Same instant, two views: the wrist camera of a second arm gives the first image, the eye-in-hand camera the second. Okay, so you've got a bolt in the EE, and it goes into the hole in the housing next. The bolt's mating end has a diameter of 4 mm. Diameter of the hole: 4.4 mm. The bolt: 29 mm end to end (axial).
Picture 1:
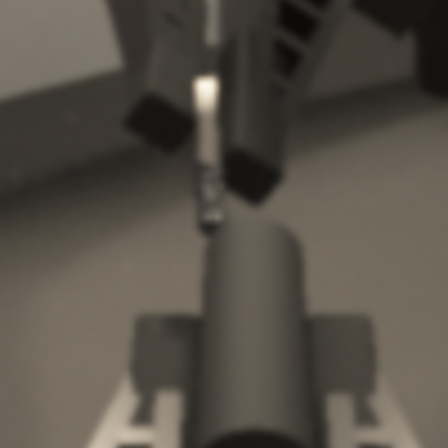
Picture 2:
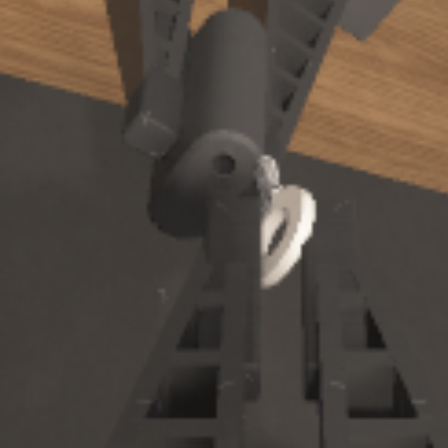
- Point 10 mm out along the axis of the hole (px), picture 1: (256, 216)
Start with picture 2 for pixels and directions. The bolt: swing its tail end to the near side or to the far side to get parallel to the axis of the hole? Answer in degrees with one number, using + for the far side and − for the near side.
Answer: 3
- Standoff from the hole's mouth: 0.4 mm
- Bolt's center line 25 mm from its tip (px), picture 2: (280, 251)
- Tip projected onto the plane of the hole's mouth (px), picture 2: (265, 165)
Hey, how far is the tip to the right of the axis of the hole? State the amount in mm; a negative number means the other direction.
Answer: 7.4
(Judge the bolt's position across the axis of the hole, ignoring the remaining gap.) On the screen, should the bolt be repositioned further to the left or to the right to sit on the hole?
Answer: It should be repositioned further to the left.
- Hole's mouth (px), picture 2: (222, 164)
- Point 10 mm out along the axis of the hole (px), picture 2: (220, 199)
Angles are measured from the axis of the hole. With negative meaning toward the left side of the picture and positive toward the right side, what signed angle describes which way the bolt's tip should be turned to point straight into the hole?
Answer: +6°
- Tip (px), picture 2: (265, 166)
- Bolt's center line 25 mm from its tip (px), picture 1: (205, 122)
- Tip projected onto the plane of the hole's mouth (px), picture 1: (211, 228)
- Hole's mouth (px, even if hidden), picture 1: (256, 255)
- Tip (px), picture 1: (211, 227)
